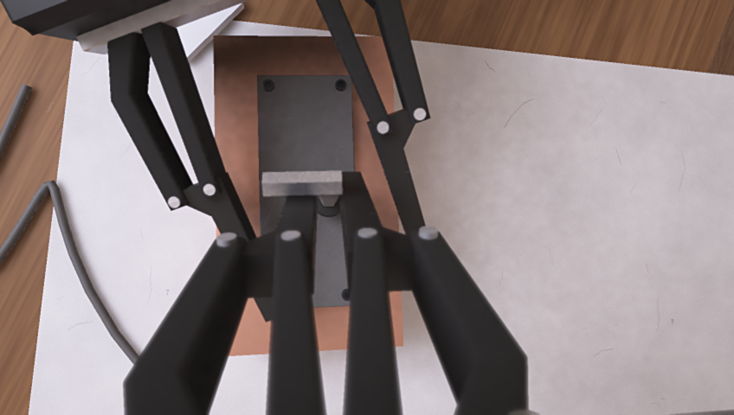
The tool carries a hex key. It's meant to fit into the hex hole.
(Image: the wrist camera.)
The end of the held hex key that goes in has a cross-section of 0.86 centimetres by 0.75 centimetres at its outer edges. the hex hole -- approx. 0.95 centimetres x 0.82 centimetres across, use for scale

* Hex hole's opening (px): (328, 198)
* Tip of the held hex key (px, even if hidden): (328, 198)
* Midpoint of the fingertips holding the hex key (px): (328, 186)
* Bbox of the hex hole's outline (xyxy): [318, 189, 338, 207]
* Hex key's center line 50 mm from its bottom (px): (328, 186)
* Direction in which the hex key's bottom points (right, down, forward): [-0.09, 0.06, 0.99]
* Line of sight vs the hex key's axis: 5°
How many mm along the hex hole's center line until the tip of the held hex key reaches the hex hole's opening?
Can't tell exactly from nearly end-on: probably 0 to 13 mm. A look from the side would settle it.
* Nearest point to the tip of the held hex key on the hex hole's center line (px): (328, 198)
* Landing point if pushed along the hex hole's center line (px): (328, 198)
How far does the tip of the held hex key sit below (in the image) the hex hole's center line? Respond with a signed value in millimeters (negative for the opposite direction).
0
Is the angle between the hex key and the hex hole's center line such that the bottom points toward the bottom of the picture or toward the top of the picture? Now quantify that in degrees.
0°
